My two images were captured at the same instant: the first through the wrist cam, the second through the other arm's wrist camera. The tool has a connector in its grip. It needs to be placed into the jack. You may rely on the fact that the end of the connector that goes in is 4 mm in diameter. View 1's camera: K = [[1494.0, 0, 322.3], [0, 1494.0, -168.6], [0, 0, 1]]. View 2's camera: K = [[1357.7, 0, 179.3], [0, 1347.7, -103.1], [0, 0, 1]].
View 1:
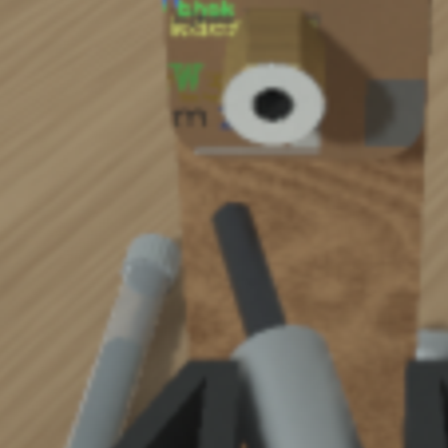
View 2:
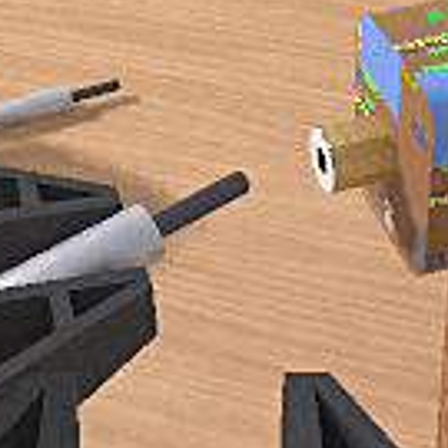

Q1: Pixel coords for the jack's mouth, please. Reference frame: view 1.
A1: (273, 104)
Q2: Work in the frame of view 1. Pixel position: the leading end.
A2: (229, 212)
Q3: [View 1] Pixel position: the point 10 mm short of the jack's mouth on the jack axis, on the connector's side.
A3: (270, 169)
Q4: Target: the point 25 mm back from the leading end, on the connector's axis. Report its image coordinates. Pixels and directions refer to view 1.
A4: (298, 431)
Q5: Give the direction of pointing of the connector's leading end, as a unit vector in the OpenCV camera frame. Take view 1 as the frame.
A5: [-0.28, -0.52, 0.81]
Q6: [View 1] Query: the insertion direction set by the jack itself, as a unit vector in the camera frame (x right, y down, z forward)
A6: [0.00, -0.46, 0.89]
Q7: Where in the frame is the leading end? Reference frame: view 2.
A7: (245, 180)
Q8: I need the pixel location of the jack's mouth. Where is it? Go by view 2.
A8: (321, 160)
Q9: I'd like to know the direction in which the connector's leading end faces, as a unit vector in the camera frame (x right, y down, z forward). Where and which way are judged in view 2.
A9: [0.84, -0.36, 0.41]
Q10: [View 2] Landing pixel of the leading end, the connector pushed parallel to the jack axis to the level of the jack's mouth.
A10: (312, 165)
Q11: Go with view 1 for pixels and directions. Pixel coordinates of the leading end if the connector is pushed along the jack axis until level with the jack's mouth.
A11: (235, 135)
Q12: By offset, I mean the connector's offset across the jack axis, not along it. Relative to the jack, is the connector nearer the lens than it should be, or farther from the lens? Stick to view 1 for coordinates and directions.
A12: Farther
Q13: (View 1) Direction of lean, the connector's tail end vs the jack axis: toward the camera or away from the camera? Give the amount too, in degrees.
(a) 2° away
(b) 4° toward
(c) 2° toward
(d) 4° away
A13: d
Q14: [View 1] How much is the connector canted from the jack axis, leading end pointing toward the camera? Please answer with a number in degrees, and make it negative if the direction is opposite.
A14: +4
